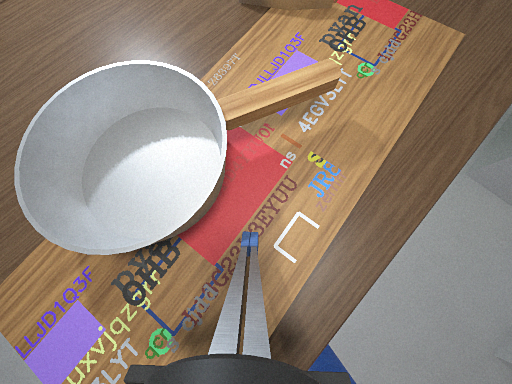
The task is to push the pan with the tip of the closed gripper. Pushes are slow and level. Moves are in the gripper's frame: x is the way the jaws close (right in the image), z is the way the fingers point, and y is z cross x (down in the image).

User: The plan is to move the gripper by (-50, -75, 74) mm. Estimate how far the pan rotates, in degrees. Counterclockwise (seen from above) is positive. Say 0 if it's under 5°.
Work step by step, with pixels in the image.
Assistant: The push goes from (250, 237) to (202, 125).
In the image, it goes mostly up.
The center of mass is at (151, 159).
The push's line passes right of the center of mass.
Pushing up, right of the center of mass, turns it counterclockwise.
Answer: 30
